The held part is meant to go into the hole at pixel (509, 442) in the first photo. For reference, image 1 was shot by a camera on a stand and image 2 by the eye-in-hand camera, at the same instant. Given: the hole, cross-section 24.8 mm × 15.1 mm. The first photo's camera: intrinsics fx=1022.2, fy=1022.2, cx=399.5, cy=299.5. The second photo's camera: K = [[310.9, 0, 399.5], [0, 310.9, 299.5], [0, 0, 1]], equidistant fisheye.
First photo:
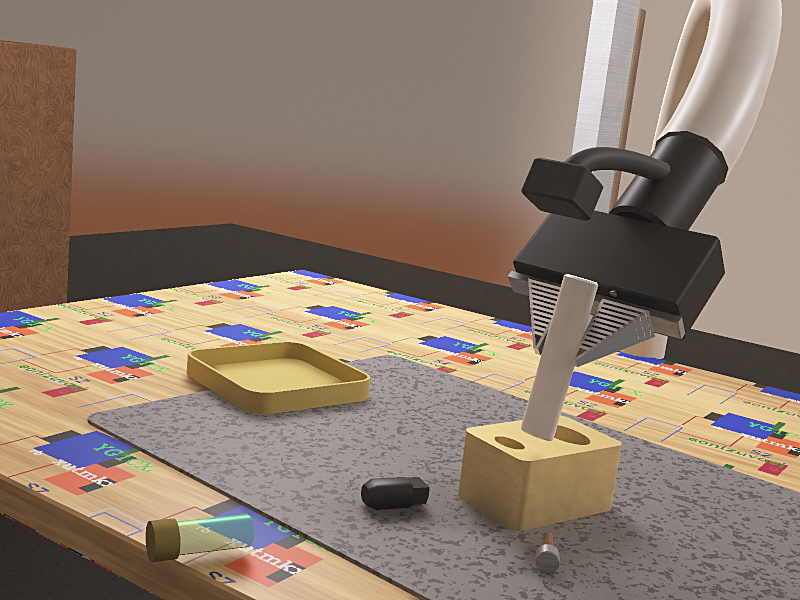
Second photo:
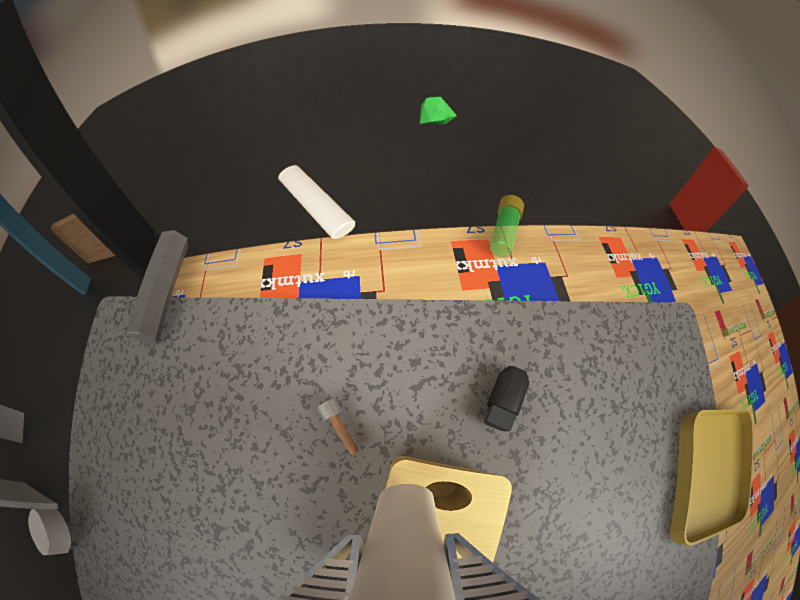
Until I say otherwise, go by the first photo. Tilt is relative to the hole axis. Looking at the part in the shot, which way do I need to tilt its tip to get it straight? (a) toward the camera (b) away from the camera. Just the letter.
b

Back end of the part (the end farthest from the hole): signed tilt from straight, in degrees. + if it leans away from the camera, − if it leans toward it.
8°

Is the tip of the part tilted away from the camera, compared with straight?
No

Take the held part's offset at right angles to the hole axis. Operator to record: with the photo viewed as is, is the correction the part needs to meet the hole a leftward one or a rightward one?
Leftward

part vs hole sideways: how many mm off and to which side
16 mm, right

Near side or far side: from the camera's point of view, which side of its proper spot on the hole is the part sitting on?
Near side

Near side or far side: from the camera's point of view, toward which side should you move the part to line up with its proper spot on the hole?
Far side

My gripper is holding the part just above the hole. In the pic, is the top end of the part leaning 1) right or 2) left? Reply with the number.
1

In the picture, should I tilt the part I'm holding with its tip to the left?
No

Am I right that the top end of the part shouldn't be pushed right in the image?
Yes
